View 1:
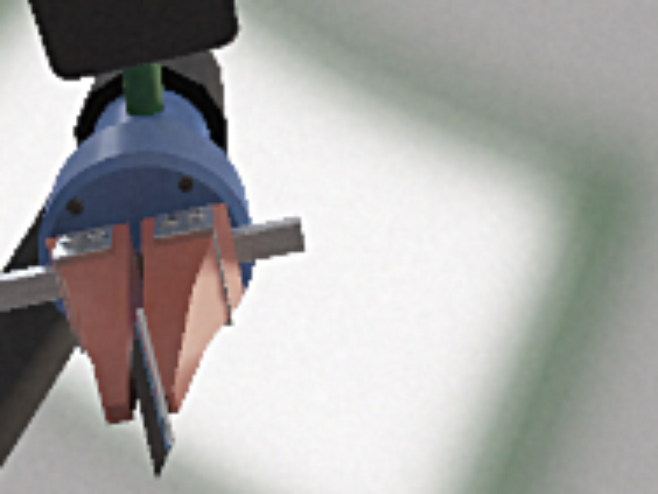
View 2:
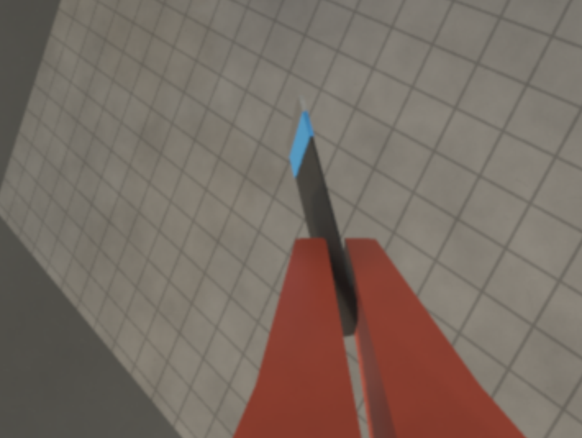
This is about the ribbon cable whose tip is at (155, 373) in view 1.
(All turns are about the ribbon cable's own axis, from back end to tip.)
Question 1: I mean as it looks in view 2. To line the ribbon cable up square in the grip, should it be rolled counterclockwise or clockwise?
counterclockwise

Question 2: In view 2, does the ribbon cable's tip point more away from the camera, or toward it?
away

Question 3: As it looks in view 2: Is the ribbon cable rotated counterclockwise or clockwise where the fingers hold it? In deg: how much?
5 degrees clockwise

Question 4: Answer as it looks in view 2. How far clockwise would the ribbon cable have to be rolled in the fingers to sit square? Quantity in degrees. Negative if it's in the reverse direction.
-5

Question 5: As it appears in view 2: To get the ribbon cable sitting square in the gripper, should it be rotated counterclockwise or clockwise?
counterclockwise
